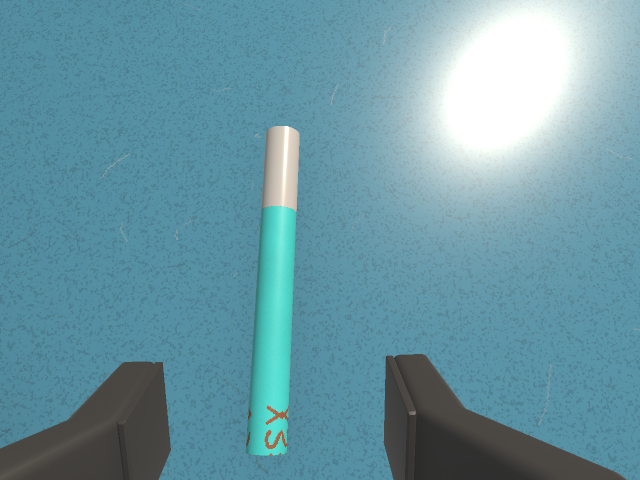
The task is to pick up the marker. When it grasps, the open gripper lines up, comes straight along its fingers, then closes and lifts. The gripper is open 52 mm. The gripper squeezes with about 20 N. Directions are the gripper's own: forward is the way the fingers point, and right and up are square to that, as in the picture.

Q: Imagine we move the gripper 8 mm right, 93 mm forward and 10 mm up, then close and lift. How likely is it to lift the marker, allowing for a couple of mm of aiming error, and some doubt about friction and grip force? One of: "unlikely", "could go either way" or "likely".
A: likely

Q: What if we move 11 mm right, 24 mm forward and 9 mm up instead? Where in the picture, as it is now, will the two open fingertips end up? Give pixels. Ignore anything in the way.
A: (228, 327) and (409, 323)

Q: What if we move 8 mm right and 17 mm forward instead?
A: (215, 370) and (402, 365)
